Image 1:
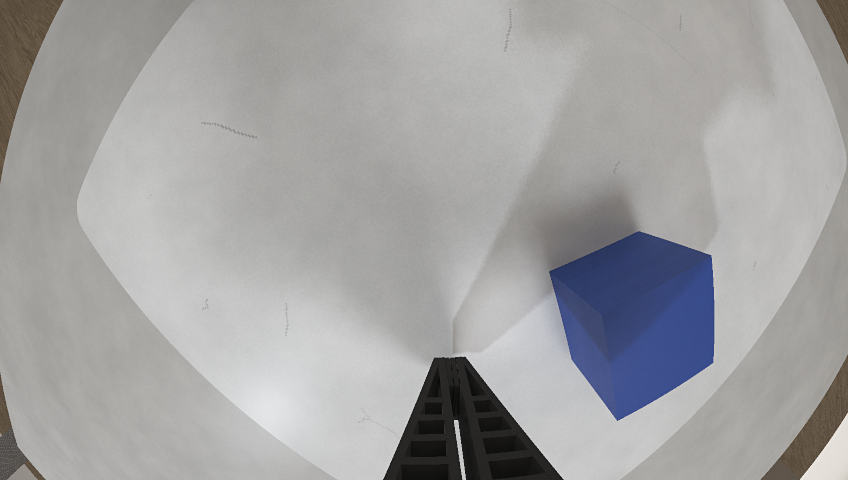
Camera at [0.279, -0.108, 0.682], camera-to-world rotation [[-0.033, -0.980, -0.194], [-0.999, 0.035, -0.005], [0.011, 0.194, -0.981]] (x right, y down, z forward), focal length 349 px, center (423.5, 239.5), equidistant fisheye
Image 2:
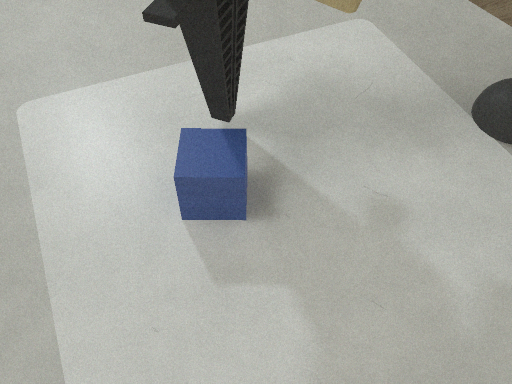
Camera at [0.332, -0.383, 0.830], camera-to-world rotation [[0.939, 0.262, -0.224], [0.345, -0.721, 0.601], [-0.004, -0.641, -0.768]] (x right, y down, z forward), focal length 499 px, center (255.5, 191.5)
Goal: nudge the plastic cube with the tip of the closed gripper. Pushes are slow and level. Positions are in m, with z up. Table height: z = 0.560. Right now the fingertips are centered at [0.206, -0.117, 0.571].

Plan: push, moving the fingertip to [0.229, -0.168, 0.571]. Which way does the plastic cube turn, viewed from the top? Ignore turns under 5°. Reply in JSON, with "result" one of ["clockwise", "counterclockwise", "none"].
{"result": "clockwise"}

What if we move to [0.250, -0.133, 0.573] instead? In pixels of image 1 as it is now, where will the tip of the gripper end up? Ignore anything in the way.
[497, 258]

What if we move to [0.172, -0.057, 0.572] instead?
[309, 437]
